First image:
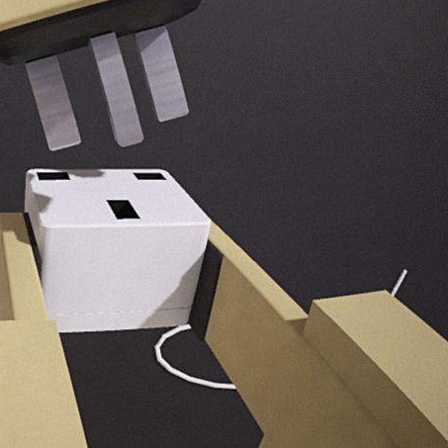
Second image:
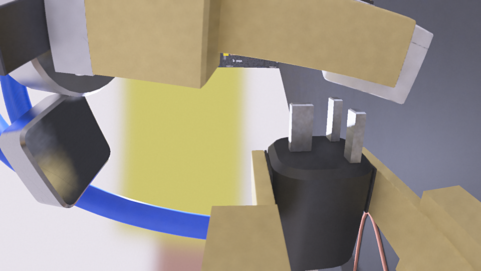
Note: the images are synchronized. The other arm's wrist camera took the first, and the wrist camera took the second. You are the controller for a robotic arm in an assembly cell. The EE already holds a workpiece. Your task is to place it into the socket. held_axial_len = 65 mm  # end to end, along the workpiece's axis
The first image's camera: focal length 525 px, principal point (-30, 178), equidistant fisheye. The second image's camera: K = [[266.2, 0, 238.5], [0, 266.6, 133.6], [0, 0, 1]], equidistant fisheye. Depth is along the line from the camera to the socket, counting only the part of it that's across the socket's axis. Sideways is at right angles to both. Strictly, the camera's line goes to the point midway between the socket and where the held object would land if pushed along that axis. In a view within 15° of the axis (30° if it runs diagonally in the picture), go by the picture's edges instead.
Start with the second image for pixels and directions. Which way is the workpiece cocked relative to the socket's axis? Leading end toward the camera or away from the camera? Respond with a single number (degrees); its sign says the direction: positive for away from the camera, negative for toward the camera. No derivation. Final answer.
13

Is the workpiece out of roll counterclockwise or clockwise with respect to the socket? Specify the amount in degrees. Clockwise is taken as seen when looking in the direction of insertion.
Clockwise, 9°

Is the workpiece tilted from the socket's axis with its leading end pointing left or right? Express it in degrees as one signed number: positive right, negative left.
-18
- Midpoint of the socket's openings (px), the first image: (113, 193)
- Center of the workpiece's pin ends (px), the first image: (124, 137)
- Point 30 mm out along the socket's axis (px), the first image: (126, 44)
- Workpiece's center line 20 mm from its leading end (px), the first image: (94, 28)
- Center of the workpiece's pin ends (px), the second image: (321, 103)
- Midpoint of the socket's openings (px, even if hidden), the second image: (356, 72)
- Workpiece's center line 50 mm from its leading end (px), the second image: (310, 218)
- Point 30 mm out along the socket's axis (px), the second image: (328, 139)
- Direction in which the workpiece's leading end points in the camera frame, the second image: [-0.02, -0.95, -0.31]
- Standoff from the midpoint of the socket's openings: 14.6 mm
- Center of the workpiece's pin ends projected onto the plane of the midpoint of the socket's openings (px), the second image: (334, 67)
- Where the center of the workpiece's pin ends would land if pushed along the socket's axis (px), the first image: (116, 211)

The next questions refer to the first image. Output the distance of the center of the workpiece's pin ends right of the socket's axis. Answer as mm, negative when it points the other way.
1.1

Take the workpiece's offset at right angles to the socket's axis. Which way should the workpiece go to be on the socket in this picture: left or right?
left
